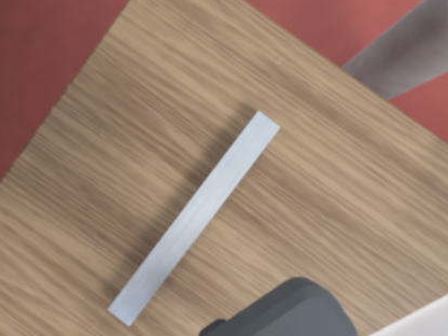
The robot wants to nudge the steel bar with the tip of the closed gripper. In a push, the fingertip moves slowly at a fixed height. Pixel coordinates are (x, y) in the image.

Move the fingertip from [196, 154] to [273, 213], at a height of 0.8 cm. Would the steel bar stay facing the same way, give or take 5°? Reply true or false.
false
